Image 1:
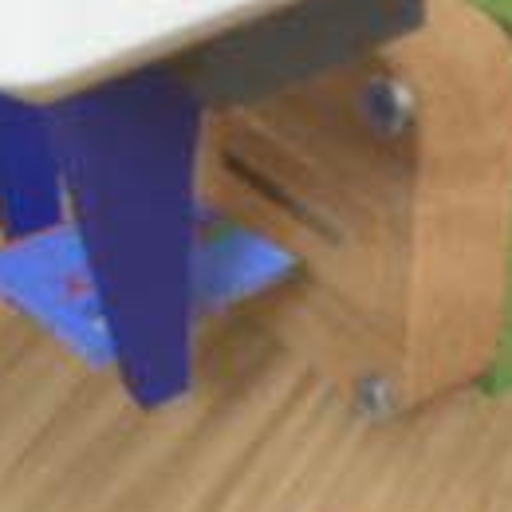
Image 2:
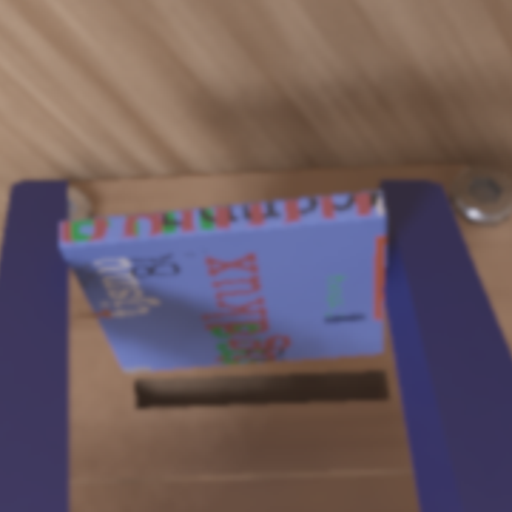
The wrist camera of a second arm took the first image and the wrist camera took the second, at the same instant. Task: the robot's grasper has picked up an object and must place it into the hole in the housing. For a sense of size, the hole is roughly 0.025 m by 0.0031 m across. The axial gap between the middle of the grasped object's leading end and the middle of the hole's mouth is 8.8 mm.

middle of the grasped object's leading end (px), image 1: (229, 225)
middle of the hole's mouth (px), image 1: (278, 197)
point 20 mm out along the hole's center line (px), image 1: (151, 253)
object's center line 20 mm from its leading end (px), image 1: (107, 277)
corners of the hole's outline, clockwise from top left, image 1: (221, 146), (339, 231), (339, 251), (221, 165)
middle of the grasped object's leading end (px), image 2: (250, 352)
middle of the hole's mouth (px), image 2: (260, 389)
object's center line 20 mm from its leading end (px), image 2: (232, 276)
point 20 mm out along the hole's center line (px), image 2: (267, 297)
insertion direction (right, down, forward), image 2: [0.08, 0.64, 0.77]
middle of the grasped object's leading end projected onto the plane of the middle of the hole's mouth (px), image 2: (248, 389)
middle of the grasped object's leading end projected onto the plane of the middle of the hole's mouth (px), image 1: (284, 201)
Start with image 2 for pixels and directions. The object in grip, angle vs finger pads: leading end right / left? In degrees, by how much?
11° right
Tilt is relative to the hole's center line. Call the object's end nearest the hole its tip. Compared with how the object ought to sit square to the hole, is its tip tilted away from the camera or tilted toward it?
Away from the camera
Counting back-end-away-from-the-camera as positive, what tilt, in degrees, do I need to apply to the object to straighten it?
7 degrees
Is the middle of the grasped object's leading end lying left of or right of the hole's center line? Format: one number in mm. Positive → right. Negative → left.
-1.2
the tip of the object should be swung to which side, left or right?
left
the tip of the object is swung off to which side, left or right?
right
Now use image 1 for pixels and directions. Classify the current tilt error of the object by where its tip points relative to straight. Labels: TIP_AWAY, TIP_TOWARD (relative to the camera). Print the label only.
TIP_AWAY
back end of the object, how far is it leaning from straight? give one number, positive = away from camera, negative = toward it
-9°
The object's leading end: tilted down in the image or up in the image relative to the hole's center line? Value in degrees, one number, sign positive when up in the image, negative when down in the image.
-1
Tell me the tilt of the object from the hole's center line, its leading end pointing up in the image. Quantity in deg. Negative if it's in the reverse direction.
-1
